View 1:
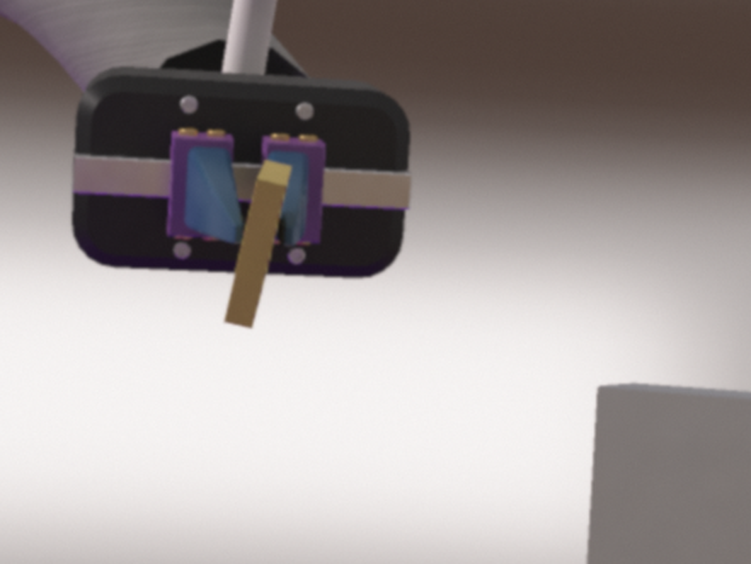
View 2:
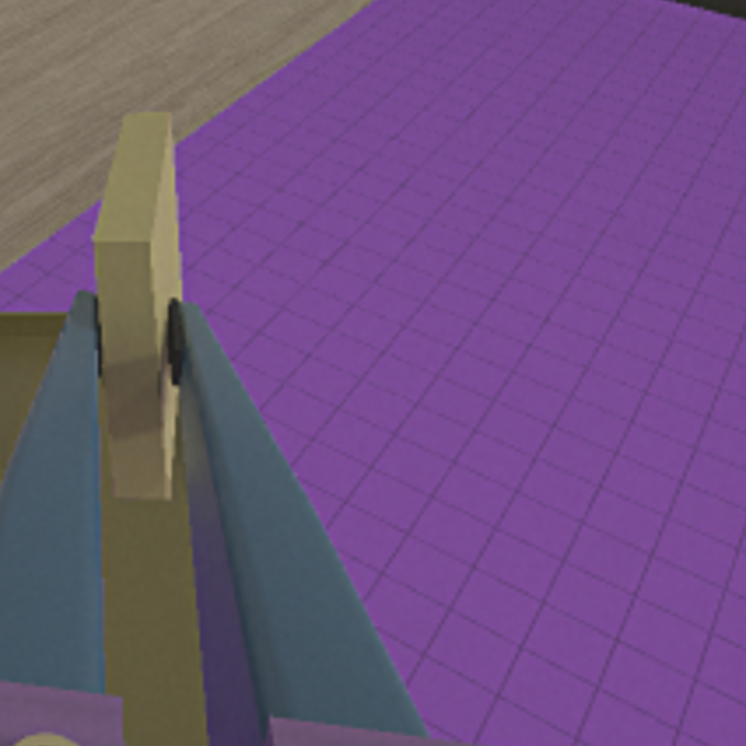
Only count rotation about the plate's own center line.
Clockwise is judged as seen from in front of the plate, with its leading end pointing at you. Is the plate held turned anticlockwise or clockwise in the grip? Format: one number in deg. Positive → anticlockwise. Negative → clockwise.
-10
